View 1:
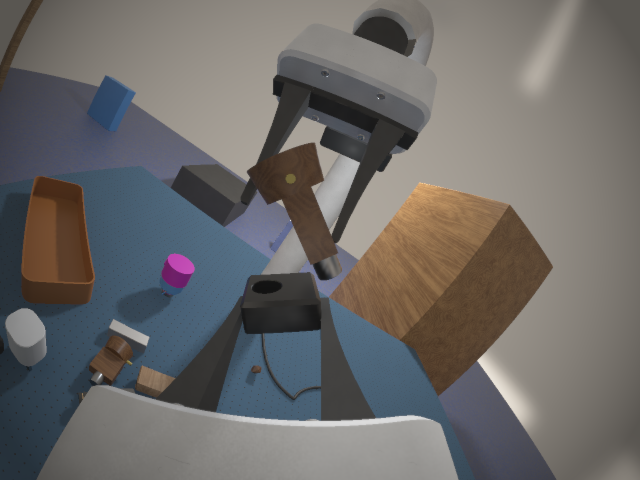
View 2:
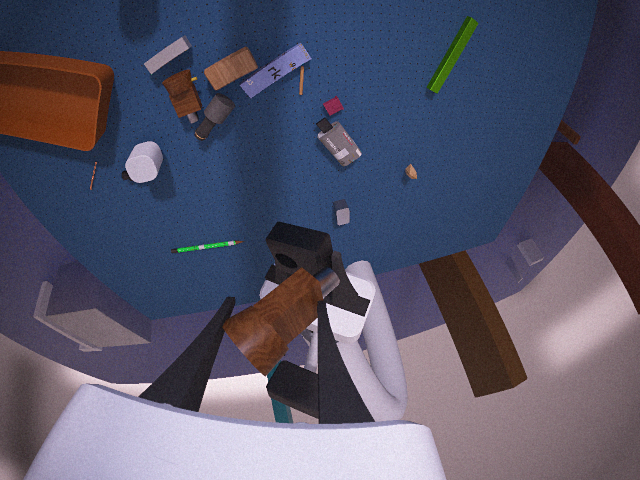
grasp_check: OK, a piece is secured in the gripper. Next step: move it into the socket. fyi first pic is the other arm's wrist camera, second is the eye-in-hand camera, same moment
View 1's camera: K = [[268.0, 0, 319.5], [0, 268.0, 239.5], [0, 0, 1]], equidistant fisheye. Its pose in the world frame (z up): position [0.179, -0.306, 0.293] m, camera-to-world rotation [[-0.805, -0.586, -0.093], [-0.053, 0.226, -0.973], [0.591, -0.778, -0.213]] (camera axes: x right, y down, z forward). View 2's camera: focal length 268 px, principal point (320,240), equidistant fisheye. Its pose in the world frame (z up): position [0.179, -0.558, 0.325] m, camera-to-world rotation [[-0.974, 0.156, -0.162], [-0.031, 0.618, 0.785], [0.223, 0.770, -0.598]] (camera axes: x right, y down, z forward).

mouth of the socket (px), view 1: (266,286)
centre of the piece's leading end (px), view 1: (330,274)
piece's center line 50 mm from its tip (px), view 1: (290,180)
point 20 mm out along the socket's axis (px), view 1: (263,247)
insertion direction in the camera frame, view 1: [0.01, 0.96, 0.29]
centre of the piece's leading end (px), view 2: (331,275)
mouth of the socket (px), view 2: (286,261)
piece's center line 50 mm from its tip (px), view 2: (260,335)
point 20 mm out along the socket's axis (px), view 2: (270,288)
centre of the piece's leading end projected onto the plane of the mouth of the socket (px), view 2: (333,271)
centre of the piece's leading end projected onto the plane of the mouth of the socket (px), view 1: (330,278)
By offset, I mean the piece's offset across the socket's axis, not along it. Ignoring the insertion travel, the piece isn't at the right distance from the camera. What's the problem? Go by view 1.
It's too far from the camera.
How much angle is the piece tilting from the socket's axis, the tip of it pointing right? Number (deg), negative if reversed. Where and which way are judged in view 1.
21.3
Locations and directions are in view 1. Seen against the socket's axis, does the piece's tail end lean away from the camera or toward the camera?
away
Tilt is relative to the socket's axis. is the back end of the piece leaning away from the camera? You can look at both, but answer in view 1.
yes
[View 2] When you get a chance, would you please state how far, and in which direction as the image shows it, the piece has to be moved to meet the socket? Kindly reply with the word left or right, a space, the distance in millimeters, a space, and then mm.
left 26.9 mm
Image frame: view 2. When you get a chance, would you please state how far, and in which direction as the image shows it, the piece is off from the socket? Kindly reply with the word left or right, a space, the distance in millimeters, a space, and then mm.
right 26.9 mm
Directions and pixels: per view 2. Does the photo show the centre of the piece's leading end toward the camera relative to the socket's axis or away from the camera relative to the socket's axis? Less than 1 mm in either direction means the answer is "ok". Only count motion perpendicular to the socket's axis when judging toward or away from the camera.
toward
